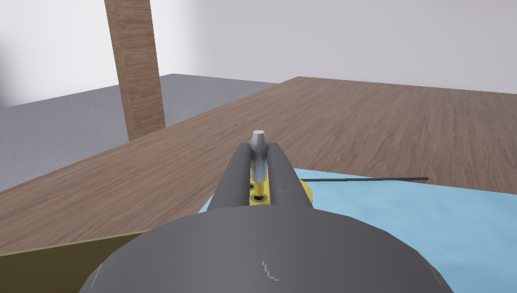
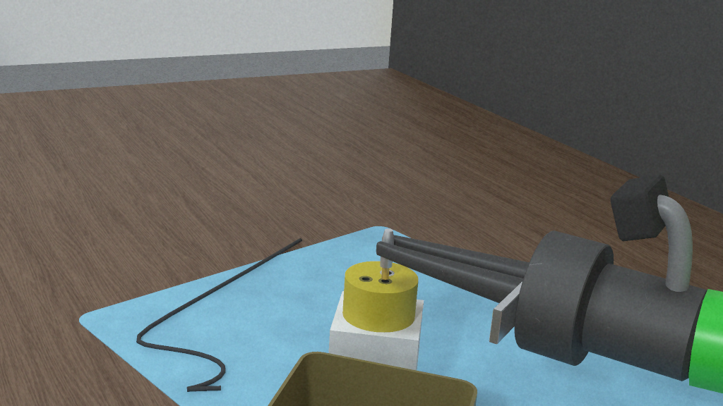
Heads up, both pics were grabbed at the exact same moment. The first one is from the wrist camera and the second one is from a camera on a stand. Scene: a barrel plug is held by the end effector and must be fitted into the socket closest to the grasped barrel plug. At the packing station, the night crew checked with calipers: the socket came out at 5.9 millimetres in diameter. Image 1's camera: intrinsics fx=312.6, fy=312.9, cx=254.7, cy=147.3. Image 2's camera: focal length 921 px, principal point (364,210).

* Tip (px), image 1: (259,194)
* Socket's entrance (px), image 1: (258,197)
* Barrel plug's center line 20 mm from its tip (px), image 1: (258,164)
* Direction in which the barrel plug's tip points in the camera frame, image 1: [0.01, 0.92, 0.38]
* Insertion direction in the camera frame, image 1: [0.01, 0.92, 0.38]
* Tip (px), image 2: (384,279)
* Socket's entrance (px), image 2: (385,281)
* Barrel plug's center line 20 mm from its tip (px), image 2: (386,254)
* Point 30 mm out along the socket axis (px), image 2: (388,244)
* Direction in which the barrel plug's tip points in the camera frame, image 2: [-0.06, 0.93, 0.37]
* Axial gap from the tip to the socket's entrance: 1.5 mm
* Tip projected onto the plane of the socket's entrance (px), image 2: (384,280)
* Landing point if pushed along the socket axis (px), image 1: (259,197)

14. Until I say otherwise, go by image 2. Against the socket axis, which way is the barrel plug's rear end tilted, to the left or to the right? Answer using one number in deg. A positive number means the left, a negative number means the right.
0
